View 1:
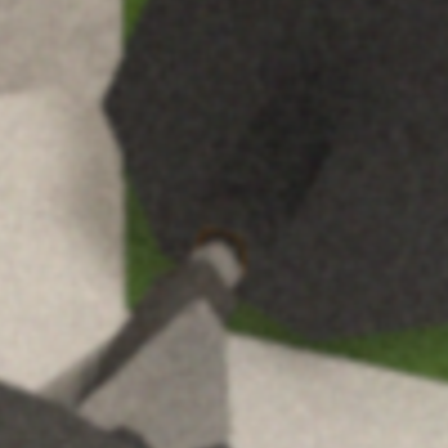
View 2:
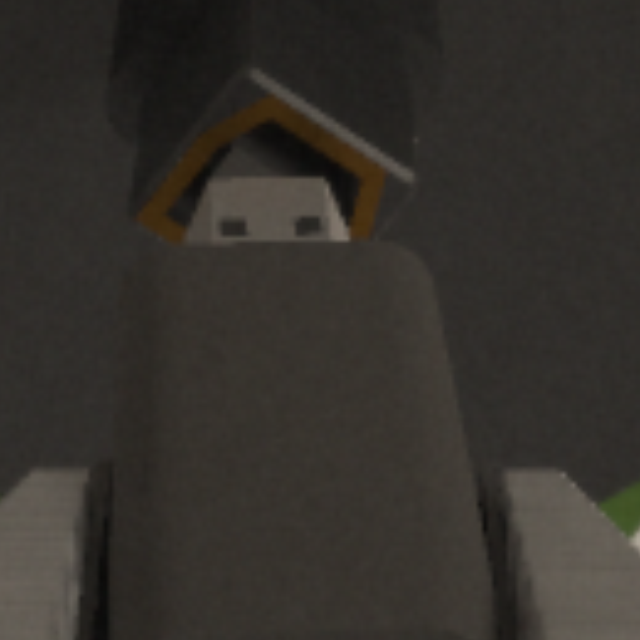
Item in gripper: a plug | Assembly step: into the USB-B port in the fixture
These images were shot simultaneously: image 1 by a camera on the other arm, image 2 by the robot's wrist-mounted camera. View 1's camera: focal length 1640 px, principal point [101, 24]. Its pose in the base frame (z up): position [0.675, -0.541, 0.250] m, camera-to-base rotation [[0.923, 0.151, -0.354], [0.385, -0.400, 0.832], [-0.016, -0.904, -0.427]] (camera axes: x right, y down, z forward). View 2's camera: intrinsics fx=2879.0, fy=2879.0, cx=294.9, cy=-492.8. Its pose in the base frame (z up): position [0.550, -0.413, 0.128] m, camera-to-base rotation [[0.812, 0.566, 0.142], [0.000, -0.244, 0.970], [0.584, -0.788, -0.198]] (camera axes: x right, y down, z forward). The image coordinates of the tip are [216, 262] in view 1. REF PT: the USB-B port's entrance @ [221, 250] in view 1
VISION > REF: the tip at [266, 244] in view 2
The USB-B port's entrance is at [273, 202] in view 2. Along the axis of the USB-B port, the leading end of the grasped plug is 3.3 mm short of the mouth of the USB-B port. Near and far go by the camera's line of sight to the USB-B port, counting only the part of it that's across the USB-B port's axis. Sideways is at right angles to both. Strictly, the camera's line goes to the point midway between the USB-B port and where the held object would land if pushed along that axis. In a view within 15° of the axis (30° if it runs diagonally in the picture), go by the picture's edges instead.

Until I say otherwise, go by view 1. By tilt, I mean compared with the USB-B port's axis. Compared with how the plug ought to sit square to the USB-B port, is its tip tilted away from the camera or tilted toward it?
Away from the camera
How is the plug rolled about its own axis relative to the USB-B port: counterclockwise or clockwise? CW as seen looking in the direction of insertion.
counterclockwise
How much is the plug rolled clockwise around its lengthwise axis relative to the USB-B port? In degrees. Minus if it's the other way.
-36
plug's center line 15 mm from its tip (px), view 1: [191, 299]
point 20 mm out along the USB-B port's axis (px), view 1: [186, 305]
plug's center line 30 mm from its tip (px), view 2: [294, 589]
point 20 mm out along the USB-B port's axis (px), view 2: [270, 420]
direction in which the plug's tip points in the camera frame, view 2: [-0.05, -0.20, 0.98]
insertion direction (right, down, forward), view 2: [0.00, -0.24, 0.97]
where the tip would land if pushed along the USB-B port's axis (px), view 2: [267, 212]
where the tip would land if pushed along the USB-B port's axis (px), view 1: [221, 253]
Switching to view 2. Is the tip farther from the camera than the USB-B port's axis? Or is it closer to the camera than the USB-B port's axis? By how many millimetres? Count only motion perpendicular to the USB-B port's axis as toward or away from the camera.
farther, 0.5 mm
